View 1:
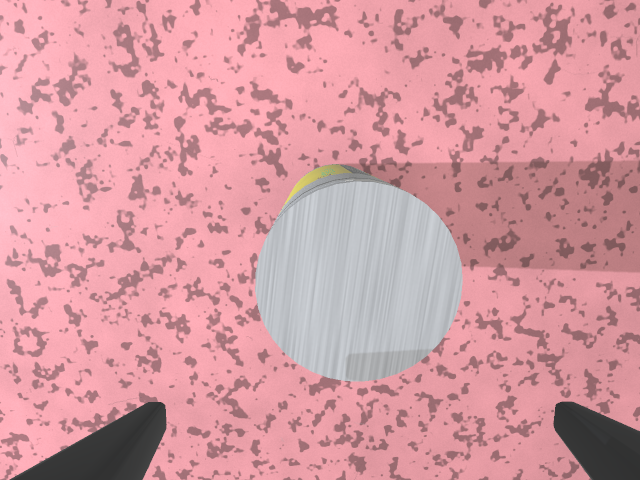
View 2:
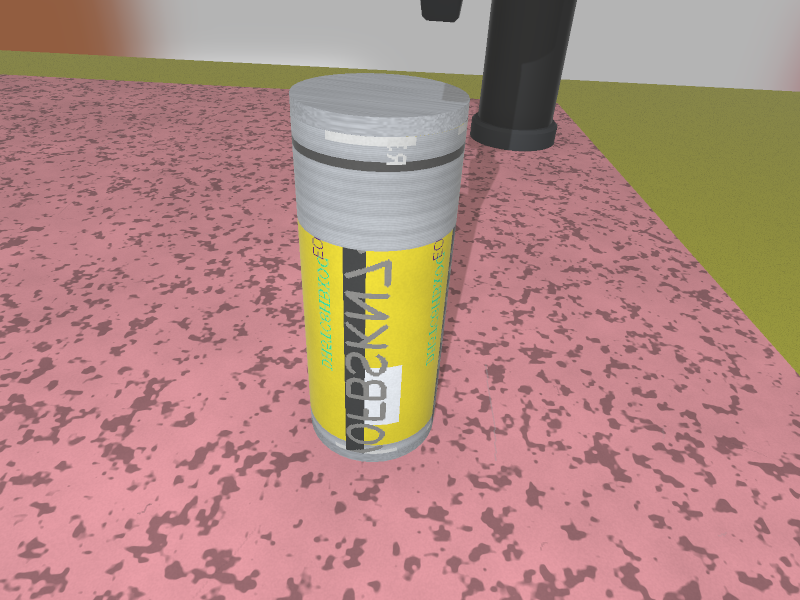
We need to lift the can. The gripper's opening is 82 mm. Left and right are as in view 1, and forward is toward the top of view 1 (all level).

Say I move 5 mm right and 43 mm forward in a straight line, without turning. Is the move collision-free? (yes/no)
yes
